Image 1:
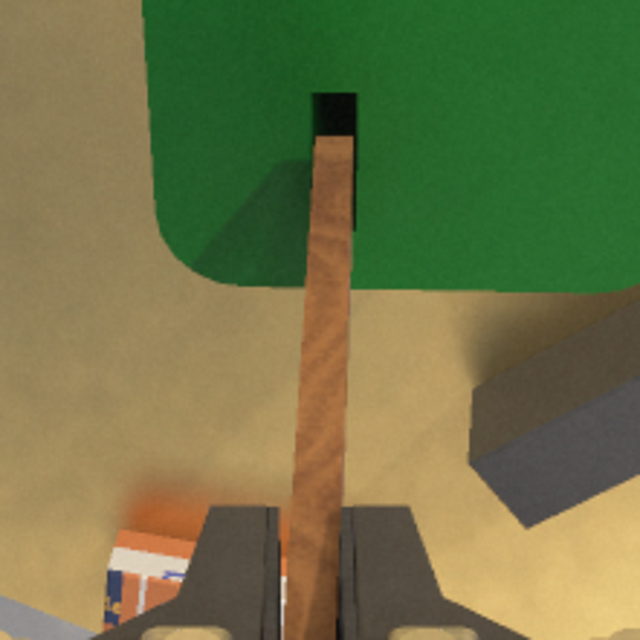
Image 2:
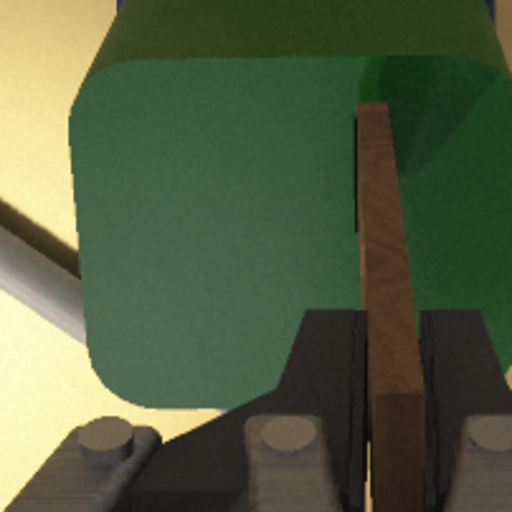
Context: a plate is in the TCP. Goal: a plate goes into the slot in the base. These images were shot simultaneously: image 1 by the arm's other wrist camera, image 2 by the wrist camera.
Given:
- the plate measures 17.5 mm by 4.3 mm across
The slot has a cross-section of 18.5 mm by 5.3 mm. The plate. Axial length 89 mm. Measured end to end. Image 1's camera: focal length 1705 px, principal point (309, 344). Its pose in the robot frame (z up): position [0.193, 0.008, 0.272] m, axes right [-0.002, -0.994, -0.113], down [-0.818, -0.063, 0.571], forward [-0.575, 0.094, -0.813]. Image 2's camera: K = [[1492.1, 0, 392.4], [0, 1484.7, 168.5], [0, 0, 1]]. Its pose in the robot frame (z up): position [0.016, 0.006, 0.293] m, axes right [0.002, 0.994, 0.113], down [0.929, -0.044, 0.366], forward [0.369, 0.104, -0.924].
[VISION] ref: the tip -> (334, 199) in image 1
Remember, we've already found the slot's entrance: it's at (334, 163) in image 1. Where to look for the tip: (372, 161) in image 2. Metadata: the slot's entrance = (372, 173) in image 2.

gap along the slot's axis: 3 mm
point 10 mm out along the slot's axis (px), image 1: (332, 206)
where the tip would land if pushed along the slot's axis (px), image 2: (372, 153)
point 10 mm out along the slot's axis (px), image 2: (374, 200)
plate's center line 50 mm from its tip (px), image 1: (319, 494)
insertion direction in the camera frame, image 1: [0.04, -0.57, 0.82]
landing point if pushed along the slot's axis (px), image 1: (334, 186)
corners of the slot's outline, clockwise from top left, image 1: (311, 92), (358, 92), (355, 231), (311, 230)
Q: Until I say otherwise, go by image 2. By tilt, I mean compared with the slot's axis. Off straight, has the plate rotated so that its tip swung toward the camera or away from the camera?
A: Away from the camera
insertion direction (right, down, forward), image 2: [-0.04, -0.37, 0.93]
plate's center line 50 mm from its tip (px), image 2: (384, 303)
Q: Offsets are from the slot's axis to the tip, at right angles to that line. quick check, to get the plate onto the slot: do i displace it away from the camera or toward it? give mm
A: away from the camera, 3 mm
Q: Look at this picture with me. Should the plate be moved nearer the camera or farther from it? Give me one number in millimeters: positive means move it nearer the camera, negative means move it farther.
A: -3 mm
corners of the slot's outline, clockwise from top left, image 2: (353, 112), (391, 112), (391, 232), (354, 233)
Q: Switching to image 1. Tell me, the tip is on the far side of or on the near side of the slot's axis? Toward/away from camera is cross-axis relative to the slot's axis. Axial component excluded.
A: far side
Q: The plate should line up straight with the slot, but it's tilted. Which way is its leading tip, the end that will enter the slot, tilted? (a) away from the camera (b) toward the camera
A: b
